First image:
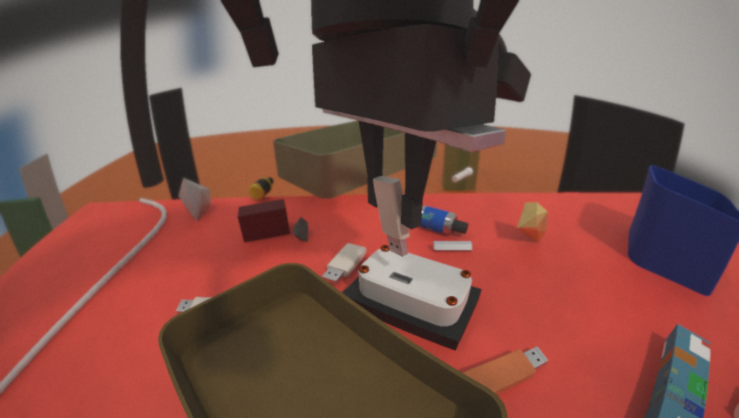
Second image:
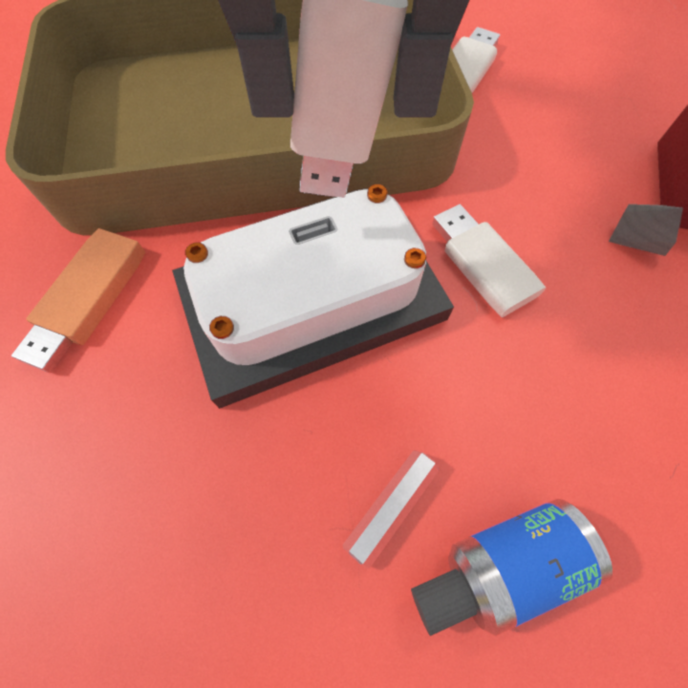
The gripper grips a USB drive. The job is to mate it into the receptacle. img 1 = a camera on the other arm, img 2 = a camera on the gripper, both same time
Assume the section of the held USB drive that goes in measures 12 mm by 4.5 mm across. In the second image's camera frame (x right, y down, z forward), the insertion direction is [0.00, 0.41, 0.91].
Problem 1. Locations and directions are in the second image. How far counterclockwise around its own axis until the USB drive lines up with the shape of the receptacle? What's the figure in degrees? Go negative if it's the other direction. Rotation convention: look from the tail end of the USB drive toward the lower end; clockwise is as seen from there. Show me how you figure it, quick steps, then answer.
Across its lower end, its midline runs from (299, 186) to (344, 192)
Matched to the receptacle, that would run from (301, 192) to (343, 186)
So it's rolled about 23° clockwise
Answer: 23

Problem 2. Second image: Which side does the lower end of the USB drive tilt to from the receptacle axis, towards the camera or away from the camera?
towards

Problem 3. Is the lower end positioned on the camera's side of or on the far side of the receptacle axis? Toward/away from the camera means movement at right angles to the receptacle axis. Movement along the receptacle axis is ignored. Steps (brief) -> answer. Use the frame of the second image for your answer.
The second image: lower end at (322, 189), receptacle at (313, 230)
The first image: lower end at (398, 252), receptacle at (401, 277)
Let g be the gap along the axis, d the offset away from the second image's camera, and s the offset to the right in the second image
s ≈ 3.5 mm
In the second image it looks 10.1 mm out along the axis: 0.64 g + 0.77 d - 0.02 s = 10.1
In the first image it looks 14.8 mm out along the axis: 0.76 g - 0.48 d + 0.45 s = 14.8
Solving: g = 16.9 mm, d = -0.8 mm
Answer: camera's side

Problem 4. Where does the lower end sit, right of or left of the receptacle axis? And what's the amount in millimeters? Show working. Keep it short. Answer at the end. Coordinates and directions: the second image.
Lower end at (322, 189), receptacle at (313, 230)
Gap along the axis ≈ 17.0 mm
Pushed straight in, it lands at (325, 231)
Its miss has a component of 11.8 px right
Scale that way ≈ 3.33 px/mm
Offset = 11.8 / 3.33 = 3.5 mm
Answer: right, 3.5 mm
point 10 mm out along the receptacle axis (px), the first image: (401, 265)
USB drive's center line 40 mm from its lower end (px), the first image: (387, 187)
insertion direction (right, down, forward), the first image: [0.02, 0.89, 0.45]
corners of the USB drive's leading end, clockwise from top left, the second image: (300, 180), (344, 186), (344, 198), (299, 192)
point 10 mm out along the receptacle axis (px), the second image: (310, 206)
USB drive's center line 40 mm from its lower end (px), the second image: (352, 17)
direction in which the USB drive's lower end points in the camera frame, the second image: [-0.18, 0.47, 0.86]
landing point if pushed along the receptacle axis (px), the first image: (397, 274)

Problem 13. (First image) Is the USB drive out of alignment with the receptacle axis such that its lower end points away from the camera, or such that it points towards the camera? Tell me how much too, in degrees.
towards, 5 degrees

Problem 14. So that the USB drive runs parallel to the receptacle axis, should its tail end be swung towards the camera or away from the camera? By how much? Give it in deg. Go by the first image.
towards, 5 degrees
